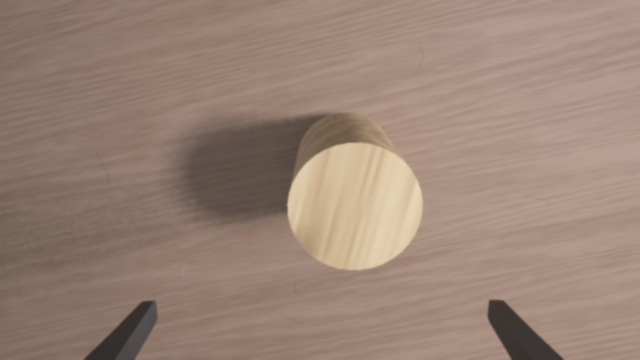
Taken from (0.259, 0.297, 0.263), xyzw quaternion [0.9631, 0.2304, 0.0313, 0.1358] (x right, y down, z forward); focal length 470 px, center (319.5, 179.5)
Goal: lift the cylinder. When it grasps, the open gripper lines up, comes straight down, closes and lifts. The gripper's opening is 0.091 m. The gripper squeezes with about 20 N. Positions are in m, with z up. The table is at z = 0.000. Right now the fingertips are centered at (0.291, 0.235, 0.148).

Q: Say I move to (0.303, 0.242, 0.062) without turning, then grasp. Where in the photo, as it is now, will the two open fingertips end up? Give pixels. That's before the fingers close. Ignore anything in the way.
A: (251, 204) and (453, 203)

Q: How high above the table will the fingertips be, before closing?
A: 0.062 m

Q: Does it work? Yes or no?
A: Yes

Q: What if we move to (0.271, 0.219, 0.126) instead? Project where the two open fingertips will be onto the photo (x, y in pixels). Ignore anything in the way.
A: (105, 285) and (386, 284)

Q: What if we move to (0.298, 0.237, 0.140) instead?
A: (189, 298) and (501, 297)

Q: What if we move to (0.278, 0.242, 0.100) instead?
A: (174, 210) and (423, 209)
